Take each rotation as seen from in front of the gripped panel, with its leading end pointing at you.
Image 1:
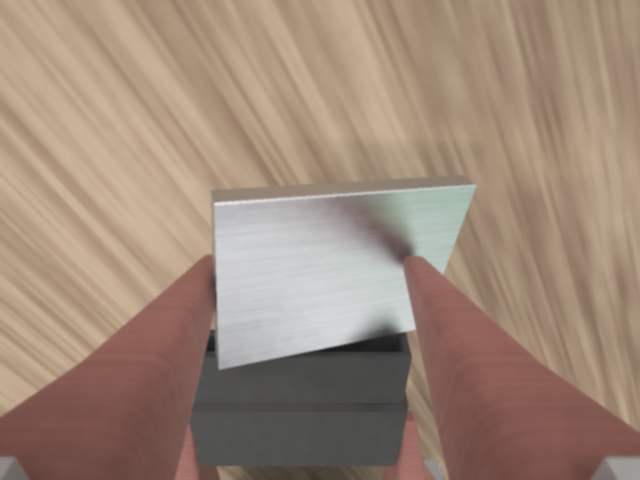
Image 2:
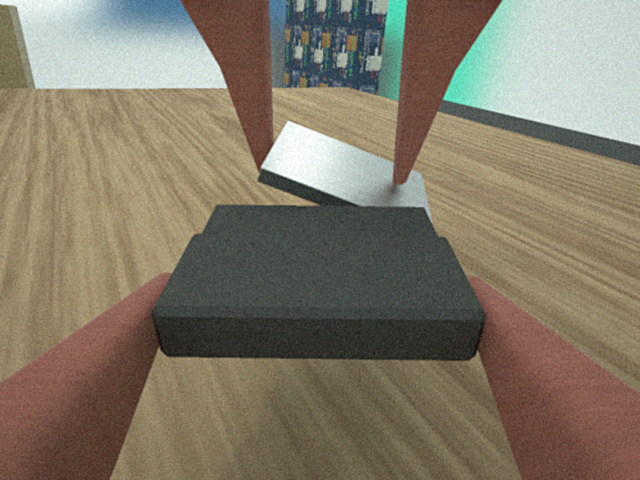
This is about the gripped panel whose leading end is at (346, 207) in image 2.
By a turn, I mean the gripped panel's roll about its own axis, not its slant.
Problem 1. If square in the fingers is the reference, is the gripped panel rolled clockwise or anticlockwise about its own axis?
clockwise
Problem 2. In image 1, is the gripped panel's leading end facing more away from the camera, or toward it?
away
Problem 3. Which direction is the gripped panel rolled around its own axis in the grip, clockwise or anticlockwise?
clockwise
